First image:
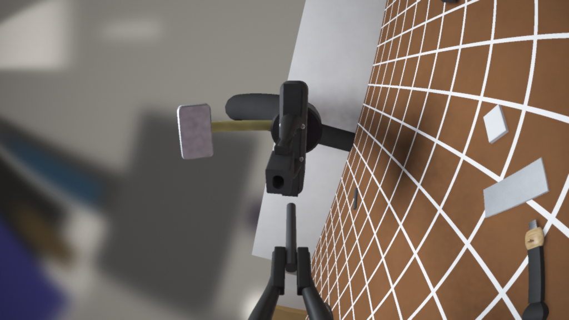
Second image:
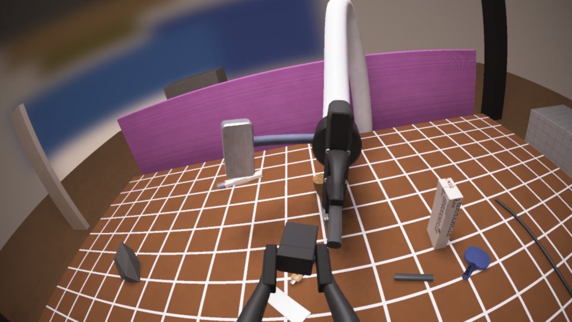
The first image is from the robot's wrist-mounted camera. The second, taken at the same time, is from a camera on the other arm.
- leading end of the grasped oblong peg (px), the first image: (291, 207)
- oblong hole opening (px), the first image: (278, 182)
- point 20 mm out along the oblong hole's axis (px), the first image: (273, 202)
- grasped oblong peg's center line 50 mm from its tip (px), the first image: (291, 266)
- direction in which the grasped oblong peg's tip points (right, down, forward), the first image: [0.02, -0.50, 0.86]
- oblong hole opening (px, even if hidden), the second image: (301, 232)
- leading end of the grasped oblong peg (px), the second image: (333, 245)
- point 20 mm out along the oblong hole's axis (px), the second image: (306, 211)
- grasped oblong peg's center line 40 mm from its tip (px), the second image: (335, 208)
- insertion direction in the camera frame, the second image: [-0.21, 0.51, -0.84]
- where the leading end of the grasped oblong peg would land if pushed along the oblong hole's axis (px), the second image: (333, 245)
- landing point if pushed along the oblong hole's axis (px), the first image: (291, 207)

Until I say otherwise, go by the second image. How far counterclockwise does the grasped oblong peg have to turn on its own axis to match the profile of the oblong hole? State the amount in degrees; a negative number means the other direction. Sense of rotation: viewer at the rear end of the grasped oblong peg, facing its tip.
-1.8

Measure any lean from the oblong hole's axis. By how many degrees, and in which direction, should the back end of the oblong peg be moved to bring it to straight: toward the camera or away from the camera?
6.0°, toward the camera

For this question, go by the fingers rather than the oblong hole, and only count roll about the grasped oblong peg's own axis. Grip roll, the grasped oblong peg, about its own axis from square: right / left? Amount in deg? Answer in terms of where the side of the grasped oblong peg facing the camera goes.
right, 3.3 deg

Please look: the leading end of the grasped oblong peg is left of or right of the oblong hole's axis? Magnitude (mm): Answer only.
right, 21.4 mm

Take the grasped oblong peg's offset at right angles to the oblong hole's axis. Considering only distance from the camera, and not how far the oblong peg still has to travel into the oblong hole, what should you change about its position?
Move it closer to the camera

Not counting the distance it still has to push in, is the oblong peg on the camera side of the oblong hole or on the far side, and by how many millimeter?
On the far side, 8.6 mm.
